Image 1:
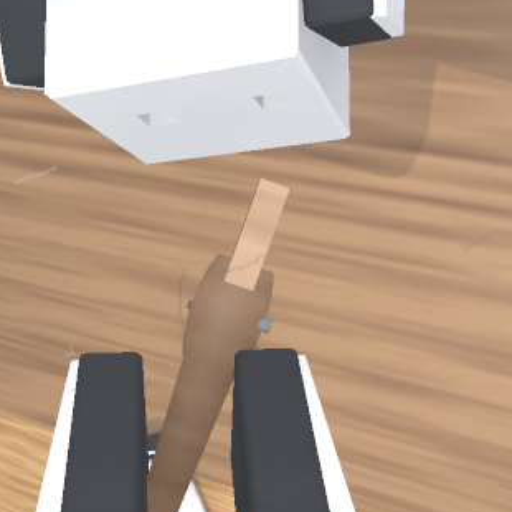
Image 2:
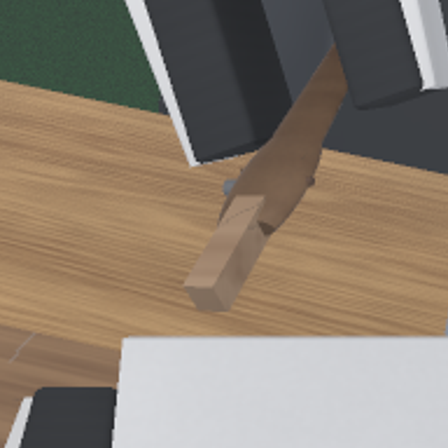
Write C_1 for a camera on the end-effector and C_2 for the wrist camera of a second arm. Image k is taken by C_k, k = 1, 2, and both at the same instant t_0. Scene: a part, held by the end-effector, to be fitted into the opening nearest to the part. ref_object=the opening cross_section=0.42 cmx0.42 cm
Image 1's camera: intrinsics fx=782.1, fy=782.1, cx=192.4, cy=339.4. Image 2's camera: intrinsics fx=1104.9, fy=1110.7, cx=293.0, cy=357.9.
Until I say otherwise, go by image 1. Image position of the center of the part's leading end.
x=274, y=184
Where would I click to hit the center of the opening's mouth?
x=274, y=100
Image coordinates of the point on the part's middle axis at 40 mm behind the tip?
x=167, y=483
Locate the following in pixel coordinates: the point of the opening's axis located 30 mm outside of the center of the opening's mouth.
x=275, y=338
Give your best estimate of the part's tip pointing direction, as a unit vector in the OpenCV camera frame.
[0.33, -0.94, -0.10]
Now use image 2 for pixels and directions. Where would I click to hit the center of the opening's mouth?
x=203, y=400
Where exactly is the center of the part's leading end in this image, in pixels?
x=205, y=299
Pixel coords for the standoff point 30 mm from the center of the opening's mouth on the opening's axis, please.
x=215, y=164
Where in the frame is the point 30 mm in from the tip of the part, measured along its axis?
x=314, y=108
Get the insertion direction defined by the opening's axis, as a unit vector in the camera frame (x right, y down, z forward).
[0.00, 0.84, -0.54]
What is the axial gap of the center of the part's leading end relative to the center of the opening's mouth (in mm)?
11.1 mm
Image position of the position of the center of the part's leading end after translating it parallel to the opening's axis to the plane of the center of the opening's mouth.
x=200, y=395
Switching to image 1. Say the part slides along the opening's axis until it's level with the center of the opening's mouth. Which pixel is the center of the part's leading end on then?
x=273, y=97
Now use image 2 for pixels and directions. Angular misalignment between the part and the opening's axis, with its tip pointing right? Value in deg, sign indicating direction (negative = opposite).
-22
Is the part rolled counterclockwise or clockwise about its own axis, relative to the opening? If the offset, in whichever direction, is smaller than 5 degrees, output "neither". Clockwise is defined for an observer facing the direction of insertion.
clockwise
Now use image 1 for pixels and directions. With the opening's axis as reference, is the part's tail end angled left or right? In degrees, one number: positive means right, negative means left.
-20
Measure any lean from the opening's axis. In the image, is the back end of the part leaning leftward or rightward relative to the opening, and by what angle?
Leftward, 20°
